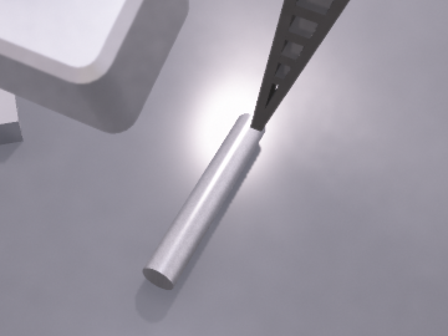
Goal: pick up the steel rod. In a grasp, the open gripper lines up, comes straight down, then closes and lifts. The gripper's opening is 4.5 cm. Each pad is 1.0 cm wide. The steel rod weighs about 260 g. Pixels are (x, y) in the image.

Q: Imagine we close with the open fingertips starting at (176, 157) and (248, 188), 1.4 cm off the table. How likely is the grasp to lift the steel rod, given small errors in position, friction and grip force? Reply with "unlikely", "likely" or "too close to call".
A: too close to call
